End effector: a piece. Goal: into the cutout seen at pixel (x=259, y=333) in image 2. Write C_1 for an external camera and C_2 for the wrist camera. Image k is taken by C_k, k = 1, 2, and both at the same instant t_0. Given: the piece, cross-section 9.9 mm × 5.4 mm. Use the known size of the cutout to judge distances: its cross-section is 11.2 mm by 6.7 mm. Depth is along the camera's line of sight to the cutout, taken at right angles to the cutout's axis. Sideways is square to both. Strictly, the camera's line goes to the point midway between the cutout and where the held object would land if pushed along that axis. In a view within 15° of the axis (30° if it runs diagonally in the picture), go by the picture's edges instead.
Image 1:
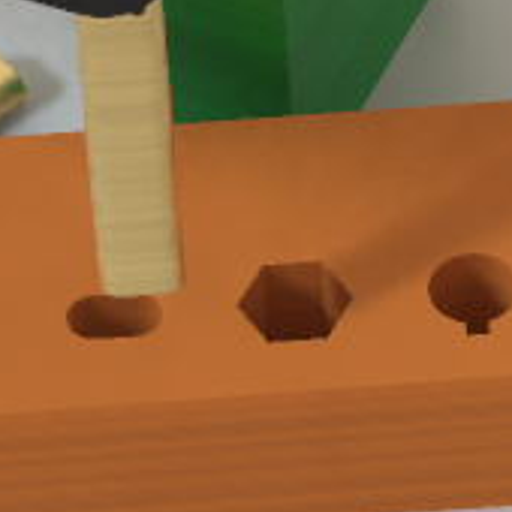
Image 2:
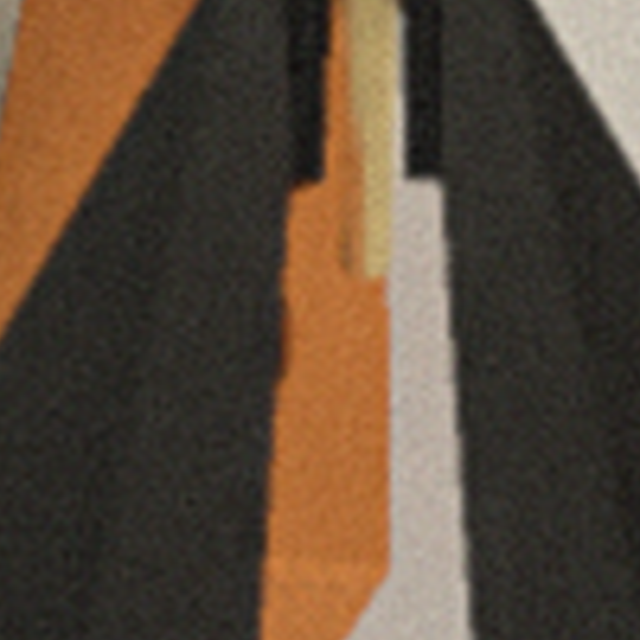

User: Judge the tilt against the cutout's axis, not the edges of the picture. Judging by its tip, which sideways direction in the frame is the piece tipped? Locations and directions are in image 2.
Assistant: Right
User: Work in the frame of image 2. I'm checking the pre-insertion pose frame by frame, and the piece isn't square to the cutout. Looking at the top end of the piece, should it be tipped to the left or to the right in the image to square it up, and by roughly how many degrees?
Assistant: To the right, about 13°
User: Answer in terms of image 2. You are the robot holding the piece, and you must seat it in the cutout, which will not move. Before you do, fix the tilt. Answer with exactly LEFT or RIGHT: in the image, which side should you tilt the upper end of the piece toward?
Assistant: RIGHT
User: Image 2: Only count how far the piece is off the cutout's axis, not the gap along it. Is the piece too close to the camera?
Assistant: No.
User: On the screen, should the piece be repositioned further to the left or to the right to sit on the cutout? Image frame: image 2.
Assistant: It should be repositioned further to the left.
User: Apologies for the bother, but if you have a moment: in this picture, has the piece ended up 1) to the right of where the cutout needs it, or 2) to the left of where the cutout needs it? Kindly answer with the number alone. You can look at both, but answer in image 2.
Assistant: 1
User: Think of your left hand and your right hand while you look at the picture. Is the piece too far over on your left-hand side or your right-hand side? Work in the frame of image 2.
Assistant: It's too far over on the right-hand side.
